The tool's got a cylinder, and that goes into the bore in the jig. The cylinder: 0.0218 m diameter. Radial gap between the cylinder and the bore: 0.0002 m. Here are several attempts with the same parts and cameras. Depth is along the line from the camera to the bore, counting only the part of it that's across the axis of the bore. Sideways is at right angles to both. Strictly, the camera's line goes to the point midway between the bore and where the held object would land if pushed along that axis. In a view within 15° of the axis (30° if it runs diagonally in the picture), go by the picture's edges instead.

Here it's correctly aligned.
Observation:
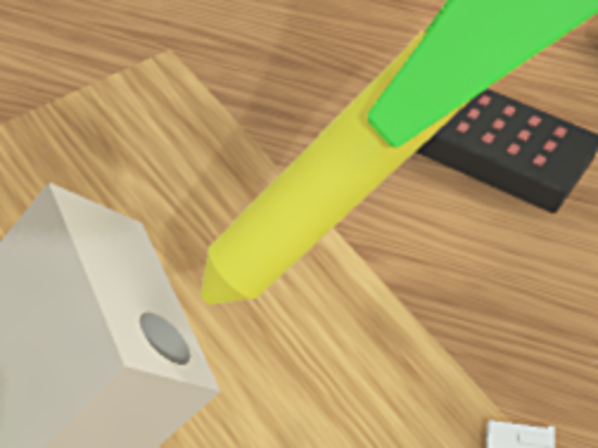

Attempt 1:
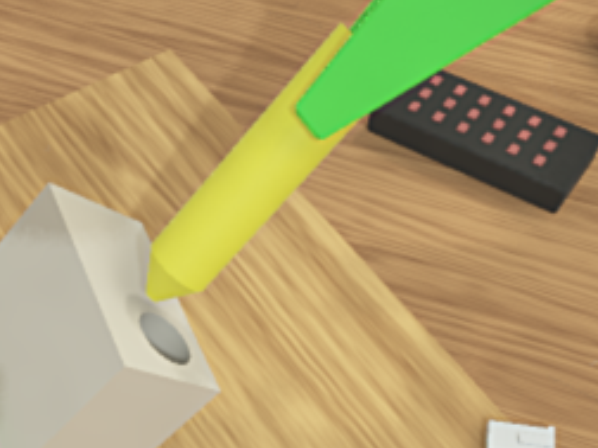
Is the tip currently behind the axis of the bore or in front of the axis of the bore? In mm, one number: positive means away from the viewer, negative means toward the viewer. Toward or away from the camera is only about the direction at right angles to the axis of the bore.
-0.2
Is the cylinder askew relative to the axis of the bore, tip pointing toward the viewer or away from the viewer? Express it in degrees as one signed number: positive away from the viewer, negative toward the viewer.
-6
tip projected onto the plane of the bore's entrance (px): (137, 310)

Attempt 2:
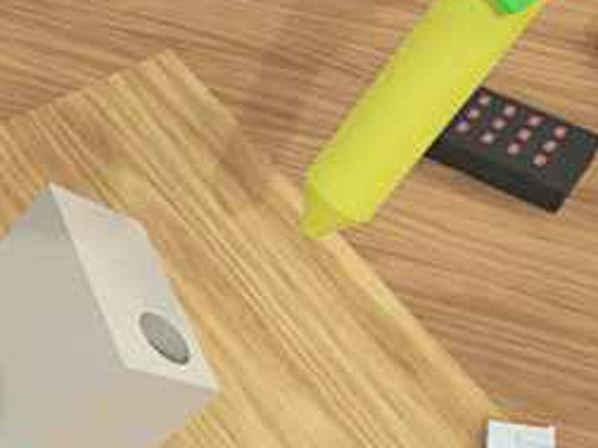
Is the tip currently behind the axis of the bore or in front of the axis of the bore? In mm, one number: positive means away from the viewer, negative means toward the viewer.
-8.0
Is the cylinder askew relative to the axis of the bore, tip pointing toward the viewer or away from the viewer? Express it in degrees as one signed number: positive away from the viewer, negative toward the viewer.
2
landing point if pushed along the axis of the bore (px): (172, 361)

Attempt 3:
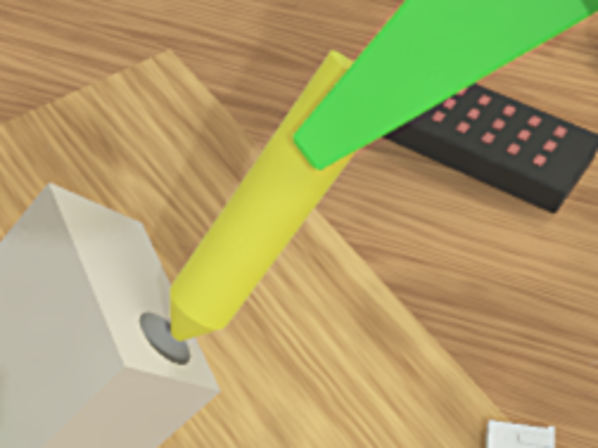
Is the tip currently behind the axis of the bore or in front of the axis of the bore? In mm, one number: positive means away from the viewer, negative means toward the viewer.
0.2
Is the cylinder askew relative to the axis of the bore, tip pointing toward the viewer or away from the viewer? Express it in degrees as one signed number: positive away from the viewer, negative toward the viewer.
1
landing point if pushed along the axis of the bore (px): (170, 343)

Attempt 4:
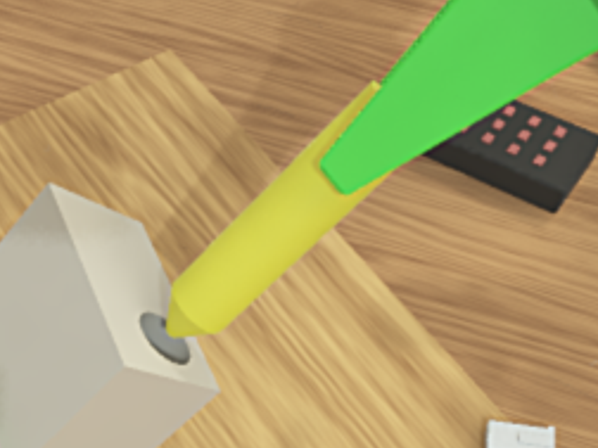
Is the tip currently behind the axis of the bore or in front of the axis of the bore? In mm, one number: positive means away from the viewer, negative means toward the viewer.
0.1
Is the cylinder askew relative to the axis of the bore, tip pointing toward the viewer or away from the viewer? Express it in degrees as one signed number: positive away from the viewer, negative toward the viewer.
0
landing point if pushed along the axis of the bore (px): (165, 338)

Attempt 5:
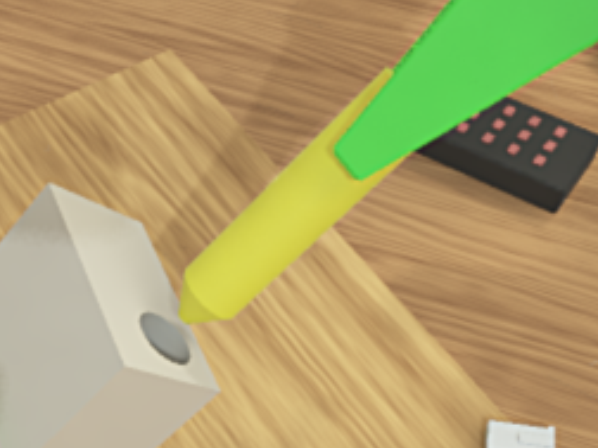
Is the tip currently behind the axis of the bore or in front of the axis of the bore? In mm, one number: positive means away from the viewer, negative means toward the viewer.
5.3
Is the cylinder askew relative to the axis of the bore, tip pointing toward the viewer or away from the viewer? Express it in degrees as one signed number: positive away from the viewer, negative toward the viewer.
0
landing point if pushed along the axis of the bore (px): (169, 332)

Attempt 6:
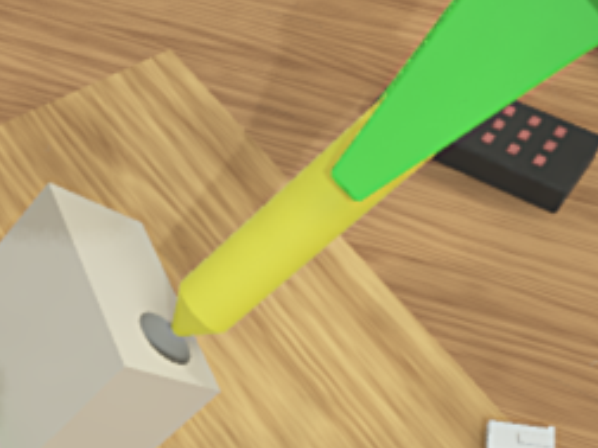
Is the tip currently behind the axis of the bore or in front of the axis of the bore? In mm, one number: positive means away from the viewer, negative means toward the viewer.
5.0
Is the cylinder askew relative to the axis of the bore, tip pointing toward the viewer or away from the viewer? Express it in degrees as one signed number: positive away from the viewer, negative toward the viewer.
-2
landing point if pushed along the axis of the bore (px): (171, 335)

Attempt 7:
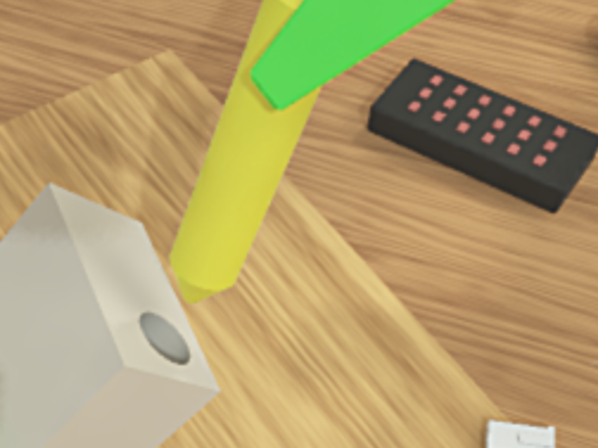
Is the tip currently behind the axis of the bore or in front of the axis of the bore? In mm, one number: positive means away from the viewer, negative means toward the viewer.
-0.3
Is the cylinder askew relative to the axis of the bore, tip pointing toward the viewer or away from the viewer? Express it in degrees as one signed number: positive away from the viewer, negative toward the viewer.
16
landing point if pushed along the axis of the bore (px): (157, 330)
